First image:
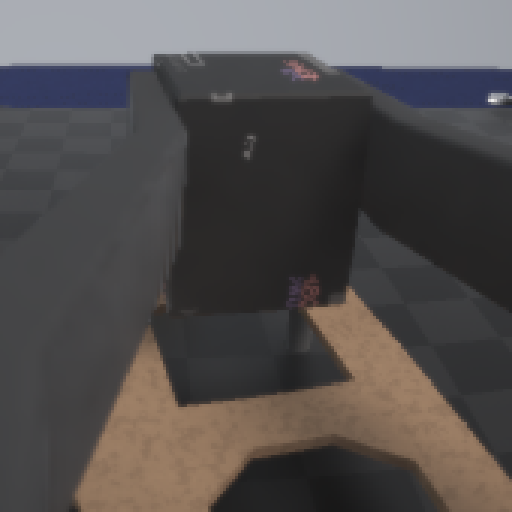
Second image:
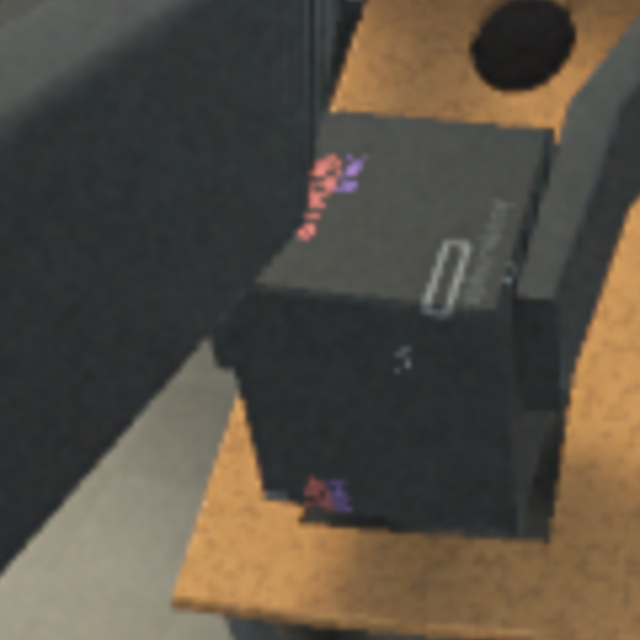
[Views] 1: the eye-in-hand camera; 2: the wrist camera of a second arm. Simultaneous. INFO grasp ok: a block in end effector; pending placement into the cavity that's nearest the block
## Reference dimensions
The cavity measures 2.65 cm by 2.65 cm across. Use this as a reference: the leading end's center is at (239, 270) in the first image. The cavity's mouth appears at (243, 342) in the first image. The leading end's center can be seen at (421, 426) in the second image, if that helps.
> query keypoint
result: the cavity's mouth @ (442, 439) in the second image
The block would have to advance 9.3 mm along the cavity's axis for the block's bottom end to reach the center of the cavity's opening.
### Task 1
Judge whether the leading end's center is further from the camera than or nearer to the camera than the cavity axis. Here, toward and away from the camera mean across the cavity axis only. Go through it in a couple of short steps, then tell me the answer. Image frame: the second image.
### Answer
The second image: leading end at (421, 426), cavity at (442, 439)
The first image: leading end at (239, 270), cavity at (243, 342)
Let g be the gap along the axis, d the offset away from the second image's camera, and s the offset to the right in the second image
s ≈ -2.0 mm
In the second image it looks 1.6 mm out along the axis: 0.65 g + 0.76 d + 0.01 s = 1.6
In the first image it looks 11.1 mm out along the axis: 0.83 g - 0.46 d - 0.33 s = 11.1
Solving: g = 9.3 mm, d = -5.9 mm
Answer: nearer
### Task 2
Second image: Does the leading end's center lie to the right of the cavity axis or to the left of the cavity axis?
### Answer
left
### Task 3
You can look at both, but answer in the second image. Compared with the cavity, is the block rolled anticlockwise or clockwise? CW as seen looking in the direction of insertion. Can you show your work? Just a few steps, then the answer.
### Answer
Across its leading end, its midline runs from (307, 411) to (539, 440)
Matched to the cavity, that would run from (305, 418) to (540, 433)
So it's rolled about 4° clockwise
Answer: clockwise
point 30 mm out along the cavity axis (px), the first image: (261, 159)
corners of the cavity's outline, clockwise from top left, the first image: (143, 306), (292, 291), (356, 380), (177, 406)
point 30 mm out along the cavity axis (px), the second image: (417, 241)
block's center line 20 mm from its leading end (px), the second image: (402, 290)
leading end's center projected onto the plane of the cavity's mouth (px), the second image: (429, 483)
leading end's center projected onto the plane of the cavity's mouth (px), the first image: (234, 320)
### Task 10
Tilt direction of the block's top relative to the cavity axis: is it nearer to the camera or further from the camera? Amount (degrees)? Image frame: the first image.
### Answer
0°
